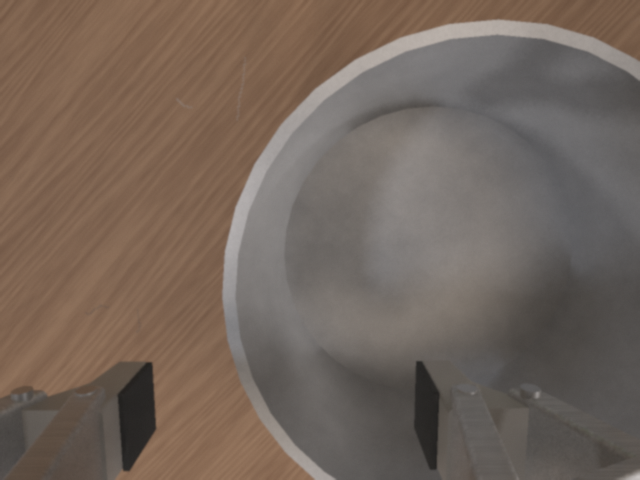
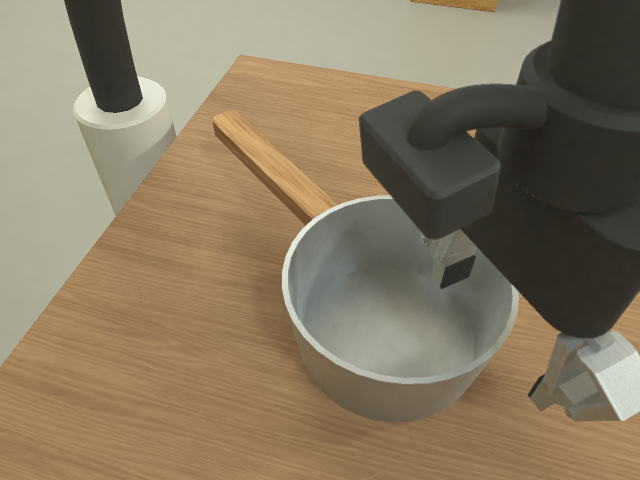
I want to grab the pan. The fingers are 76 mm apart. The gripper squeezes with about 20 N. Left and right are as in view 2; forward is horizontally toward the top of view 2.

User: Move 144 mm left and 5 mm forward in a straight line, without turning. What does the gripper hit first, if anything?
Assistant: The pan
